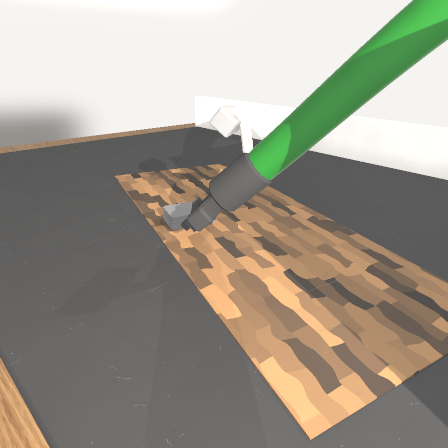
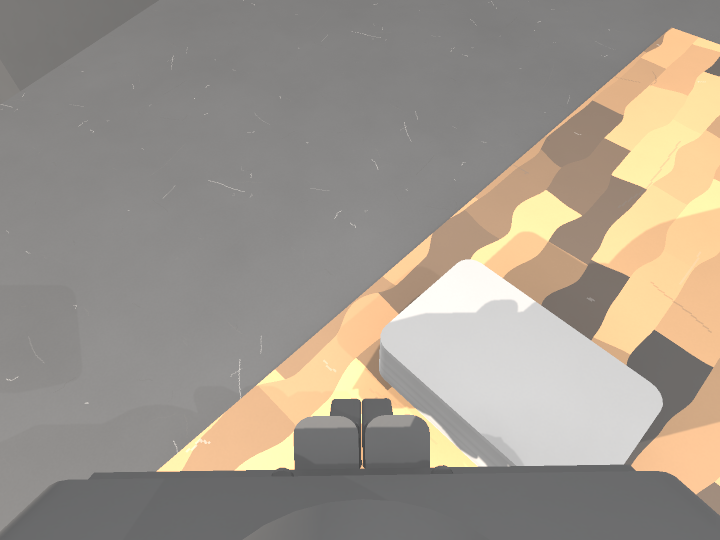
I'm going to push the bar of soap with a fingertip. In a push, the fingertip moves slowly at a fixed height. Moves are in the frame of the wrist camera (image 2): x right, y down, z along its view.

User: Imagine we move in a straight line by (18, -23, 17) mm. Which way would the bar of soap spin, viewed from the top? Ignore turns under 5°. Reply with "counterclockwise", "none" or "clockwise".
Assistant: clockwise

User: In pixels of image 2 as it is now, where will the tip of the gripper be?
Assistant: (413, 339)

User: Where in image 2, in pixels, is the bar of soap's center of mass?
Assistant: (506, 380)

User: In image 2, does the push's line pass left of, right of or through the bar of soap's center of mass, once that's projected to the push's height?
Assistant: Left of it

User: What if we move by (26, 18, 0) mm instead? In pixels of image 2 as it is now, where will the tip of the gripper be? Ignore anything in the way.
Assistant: (444, 477)

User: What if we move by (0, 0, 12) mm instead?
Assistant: (361, 408)
